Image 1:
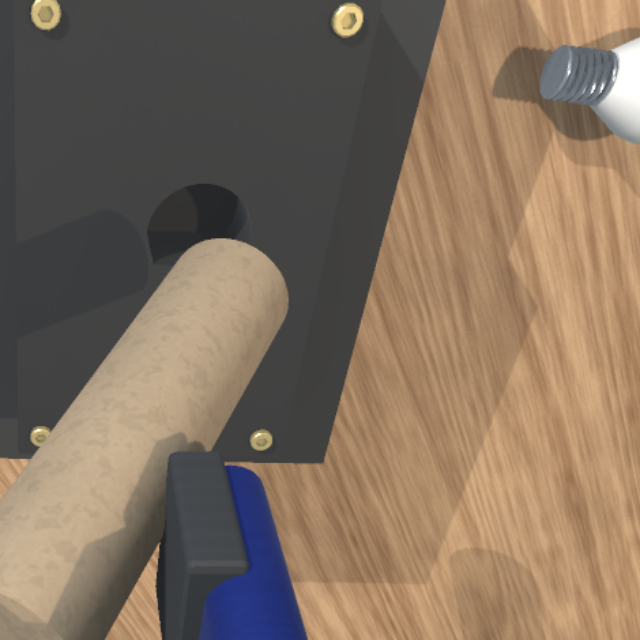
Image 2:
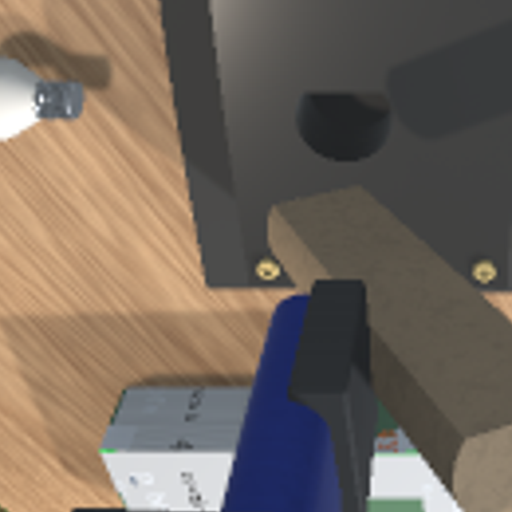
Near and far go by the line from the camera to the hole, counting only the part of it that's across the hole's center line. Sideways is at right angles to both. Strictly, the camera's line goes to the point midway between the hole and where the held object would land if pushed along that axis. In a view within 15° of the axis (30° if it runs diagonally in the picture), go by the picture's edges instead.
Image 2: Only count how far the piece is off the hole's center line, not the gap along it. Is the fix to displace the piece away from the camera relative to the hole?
No
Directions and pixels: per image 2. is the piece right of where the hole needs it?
yes
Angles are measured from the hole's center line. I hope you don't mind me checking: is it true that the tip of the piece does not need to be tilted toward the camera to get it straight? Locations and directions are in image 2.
No
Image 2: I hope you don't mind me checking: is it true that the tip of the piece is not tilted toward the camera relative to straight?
Yes
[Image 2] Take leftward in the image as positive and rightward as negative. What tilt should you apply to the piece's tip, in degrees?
-23°
